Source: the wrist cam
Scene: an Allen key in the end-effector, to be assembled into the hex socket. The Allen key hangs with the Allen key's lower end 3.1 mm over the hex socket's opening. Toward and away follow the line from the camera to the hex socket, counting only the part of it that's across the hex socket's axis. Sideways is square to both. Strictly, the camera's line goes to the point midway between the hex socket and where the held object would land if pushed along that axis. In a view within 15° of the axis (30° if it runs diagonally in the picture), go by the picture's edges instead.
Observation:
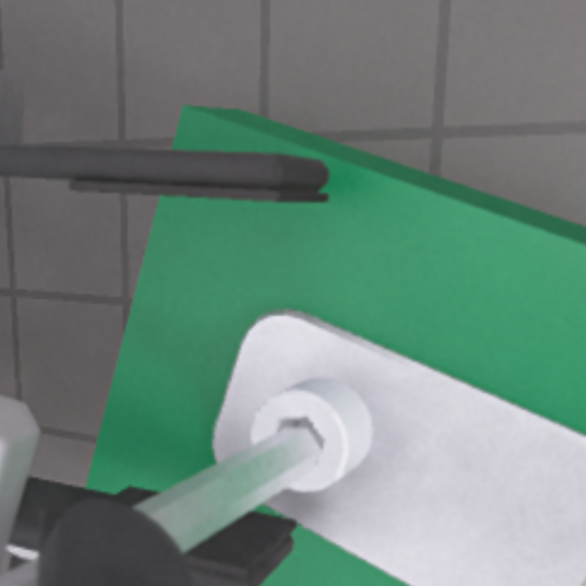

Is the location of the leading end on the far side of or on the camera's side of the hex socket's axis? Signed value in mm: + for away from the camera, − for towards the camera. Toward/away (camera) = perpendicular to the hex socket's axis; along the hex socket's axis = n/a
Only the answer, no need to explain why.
-2

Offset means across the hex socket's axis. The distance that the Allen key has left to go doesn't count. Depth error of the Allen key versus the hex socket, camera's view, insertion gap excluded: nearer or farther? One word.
nearer

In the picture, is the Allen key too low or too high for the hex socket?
It's too low in the picture.

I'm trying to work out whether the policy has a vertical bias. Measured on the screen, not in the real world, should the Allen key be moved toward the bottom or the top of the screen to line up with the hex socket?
Top
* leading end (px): (299, 448)
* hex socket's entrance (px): (296, 442)
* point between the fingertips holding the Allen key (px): (88, 553)
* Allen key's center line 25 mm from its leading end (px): (191, 511)
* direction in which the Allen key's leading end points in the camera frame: [0.58, -0.23, 0.78]
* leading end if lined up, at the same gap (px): (285, 448)
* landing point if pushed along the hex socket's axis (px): (310, 442)
